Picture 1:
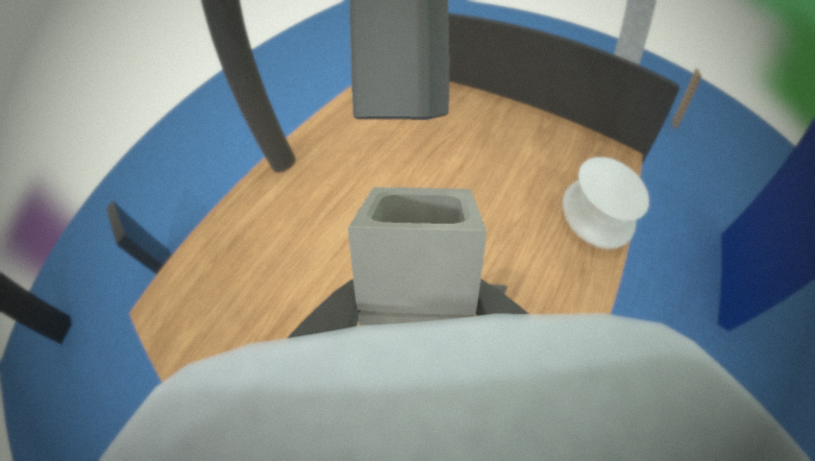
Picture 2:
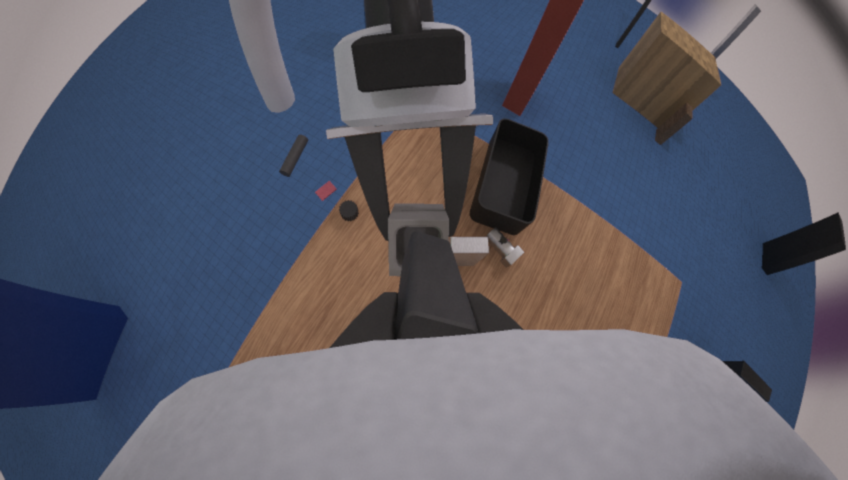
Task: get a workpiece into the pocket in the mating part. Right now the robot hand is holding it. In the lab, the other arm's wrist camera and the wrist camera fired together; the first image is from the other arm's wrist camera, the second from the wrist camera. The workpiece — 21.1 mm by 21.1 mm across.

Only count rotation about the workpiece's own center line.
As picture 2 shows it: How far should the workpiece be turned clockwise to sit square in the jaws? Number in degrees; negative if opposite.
-16.9
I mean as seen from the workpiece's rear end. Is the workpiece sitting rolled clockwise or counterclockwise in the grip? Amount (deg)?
Clockwise, 16.9°
